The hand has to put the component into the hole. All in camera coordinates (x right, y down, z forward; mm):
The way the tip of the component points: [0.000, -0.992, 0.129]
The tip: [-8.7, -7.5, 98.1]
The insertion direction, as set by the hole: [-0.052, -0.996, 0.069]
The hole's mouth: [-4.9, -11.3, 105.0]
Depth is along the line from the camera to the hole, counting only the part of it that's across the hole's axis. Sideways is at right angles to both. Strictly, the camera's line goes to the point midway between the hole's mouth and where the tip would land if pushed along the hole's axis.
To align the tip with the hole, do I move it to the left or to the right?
right
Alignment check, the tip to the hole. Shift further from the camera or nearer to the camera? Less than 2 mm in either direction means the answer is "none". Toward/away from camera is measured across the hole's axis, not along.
further
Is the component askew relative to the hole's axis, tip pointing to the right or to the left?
right
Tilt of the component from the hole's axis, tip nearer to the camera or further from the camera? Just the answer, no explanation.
further
